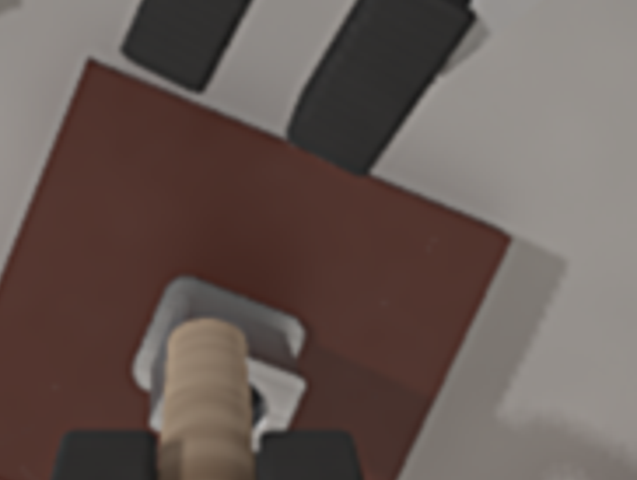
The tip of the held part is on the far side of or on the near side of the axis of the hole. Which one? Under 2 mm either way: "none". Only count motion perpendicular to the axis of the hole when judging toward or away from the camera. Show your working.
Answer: Tip at (207, 342), hole at (227, 403)
Gap along the axis ≈ 4.5 mm
Pushed straight in, it lands at (205, 330)
Its miss has a component of 76.1 px to the near side
Scale that way ≈ 8.34 px/mm
Offset = 76.1 / 8.34 = 9.1 mm
So: near side

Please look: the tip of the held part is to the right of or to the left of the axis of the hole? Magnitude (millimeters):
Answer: 1.1 mm left

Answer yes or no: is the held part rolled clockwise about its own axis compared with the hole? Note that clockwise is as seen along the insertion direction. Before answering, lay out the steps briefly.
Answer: Across its tip, its midline runs from (169, 342) to (245, 342)
Matched to the hole, that would run from (172, 328) to (242, 356)
So it's rolled about 23° counterclockwise
So: no

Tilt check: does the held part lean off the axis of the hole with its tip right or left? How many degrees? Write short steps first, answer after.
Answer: Tip at (207, 342)
30 mm back along its center line: (207, 462)
If it were straight, that would be at (223, 448)
The difference has a component of 18.9 px left
At about 11.44 px/mm, that's 18.9 / 11.44 = 1.7 mm
Its tail end leans asin(1.7 / 30) = 3° that way, so its tip points right
So: 3° right

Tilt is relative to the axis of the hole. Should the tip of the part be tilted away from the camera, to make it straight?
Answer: Yes

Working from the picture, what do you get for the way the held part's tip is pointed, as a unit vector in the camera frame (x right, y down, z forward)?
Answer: [0.00, -0.27, 0.96]

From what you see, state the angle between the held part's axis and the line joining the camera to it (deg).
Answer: 20
